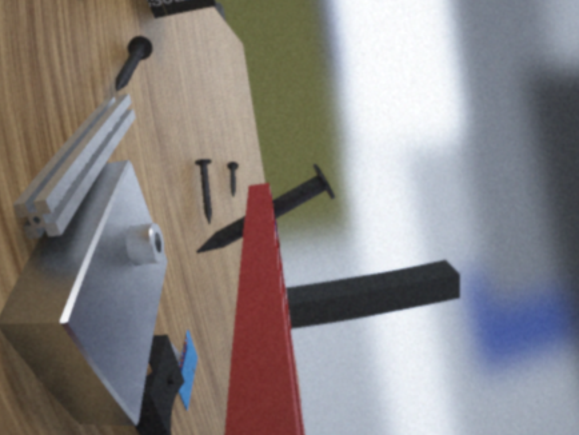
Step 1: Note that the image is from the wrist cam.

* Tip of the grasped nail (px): [196, 252]
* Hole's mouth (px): [158, 242]
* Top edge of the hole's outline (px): [156, 232]
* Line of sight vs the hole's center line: 72°
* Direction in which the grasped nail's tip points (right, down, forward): [-0.87, 0.49, -0.02]
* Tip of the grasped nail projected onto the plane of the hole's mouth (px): [171, 255]
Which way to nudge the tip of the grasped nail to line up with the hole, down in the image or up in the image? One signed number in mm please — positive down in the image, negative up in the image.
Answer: -4.3
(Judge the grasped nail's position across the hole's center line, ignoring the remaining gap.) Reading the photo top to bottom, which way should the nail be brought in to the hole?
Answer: Toward the top
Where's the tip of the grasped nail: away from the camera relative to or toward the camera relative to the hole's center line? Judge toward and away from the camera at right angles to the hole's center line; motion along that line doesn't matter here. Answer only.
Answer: Away
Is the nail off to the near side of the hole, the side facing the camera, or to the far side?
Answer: far
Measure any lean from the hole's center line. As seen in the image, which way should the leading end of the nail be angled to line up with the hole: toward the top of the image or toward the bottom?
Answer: top
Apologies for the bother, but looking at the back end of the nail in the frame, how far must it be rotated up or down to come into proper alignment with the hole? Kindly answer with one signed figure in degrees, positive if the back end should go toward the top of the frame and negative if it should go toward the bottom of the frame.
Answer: -21°
